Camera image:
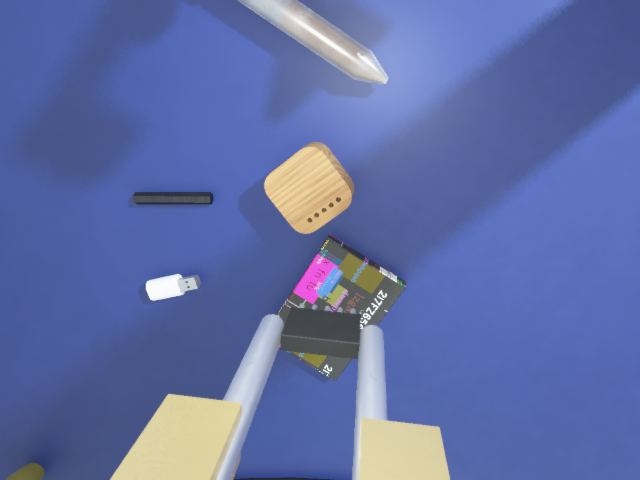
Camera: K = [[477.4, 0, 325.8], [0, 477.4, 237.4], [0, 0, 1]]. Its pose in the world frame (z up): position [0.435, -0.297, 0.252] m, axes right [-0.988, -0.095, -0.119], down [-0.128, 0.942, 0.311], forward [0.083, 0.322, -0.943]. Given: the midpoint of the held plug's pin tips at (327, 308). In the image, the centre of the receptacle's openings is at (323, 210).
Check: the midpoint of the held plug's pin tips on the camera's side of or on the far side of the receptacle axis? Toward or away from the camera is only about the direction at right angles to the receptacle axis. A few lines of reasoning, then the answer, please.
Leading end at (327, 308), receptacle at (323, 210)
Gap along the axis ≈ 85.6 mm
Pushed straight in, it lands at (345, 240)
Its miss has a component of 20.8 px away from the camera
Scale that way ≈ 1.7 px/mm
Offset = 20.8 / 1.7 = 12.2 mm
Answer: far side
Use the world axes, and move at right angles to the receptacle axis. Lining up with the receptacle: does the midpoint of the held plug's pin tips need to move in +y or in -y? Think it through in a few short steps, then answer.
Move right ≈ -16.9 mm, along [-0.97, 0.23, 0.00]
Move away from the camera ≈ -12.2 mm, along [0.23, 0.97, 0.00]
y: -16.9 × 0.23 + -12.2 × 0.97 = -15.7 mm
Answer: -y
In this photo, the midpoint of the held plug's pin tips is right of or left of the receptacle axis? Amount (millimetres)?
16.9 mm right
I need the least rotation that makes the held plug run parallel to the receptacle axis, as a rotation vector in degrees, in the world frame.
[-2, 1, 0]
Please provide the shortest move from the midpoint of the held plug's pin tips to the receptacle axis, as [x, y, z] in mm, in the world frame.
[13.7, -15.7, 0.0]
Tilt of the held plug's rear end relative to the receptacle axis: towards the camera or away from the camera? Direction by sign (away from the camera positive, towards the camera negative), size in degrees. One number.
-2
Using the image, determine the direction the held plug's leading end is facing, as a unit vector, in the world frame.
[0.02, 0.03, -1.00]
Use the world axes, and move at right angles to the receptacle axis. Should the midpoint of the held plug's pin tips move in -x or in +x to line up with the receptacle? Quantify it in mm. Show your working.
Move right ≈ -16.9 mm, along [-0.97, 0.23, 0.00]
Move away from the camera ≈ -12.2 mm, along [0.23, 0.97, 0.00]
x: -16.9 × -0.97 + -12.2 × 0.23 = 13.6 mm
Answer: 13.6 mm +x
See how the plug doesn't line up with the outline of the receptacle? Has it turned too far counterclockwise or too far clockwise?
clockwise
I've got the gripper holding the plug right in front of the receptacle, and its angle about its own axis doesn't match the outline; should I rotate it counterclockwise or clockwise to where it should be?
Rotate it 41° counterclockwise.
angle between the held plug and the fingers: 0 degrees
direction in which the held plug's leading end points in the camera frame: [0.09, -0.29, 0.95]
